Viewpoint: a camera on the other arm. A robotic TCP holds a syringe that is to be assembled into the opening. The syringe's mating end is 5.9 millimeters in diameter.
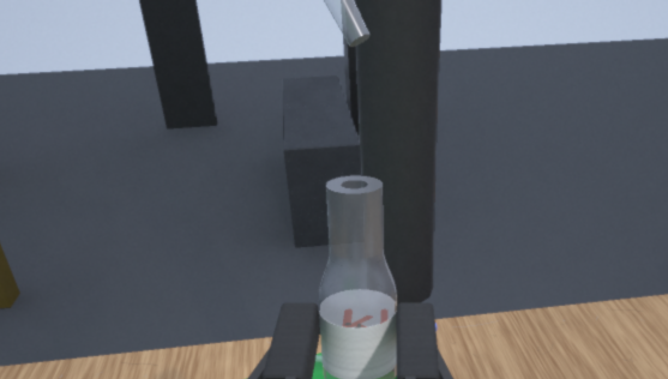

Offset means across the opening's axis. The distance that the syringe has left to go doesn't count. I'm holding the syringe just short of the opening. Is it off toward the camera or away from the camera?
It's off toward the camera.
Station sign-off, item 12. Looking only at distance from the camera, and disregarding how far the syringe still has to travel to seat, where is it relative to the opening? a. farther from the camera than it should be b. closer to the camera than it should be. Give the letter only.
b
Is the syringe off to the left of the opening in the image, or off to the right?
It's off to the right.
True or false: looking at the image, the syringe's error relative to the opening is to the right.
True
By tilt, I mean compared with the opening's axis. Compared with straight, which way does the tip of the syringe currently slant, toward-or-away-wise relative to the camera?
Toward the camera
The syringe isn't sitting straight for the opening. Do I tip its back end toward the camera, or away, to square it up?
Toward
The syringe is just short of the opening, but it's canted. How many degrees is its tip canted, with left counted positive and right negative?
-27°
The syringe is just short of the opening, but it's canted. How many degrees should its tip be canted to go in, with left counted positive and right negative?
+27°
